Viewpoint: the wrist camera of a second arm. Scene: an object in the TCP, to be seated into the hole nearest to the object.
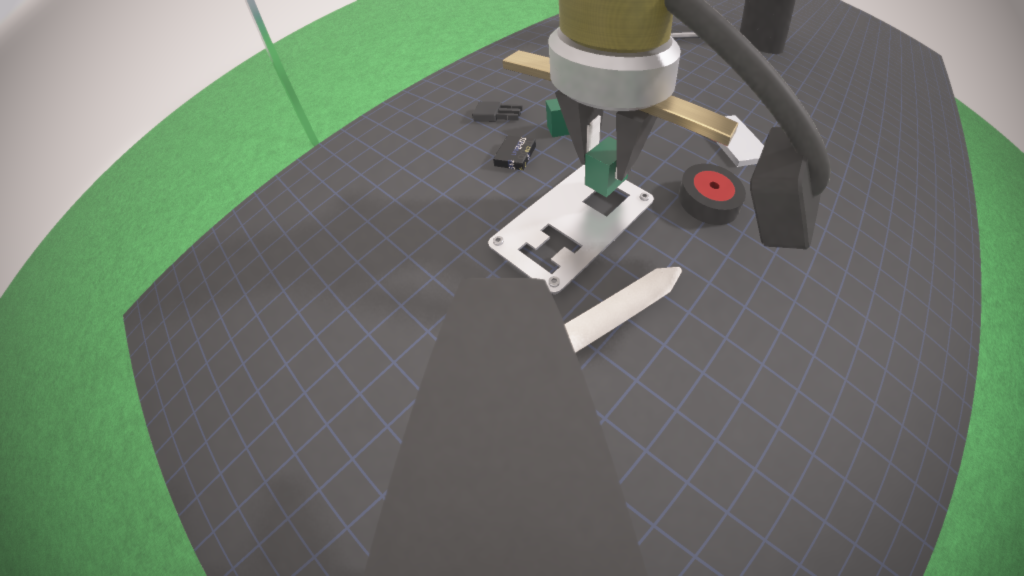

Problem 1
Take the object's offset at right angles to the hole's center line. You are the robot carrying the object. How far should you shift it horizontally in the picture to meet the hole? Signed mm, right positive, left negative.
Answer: +1.0 mm
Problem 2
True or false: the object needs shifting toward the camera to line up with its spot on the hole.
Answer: True
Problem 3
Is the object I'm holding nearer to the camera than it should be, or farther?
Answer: It's farther than it should be.
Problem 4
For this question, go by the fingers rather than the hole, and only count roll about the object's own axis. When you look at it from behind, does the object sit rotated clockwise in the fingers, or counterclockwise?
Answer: clockwise
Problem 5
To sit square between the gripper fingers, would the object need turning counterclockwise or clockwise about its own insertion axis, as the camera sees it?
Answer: Counterclockwise
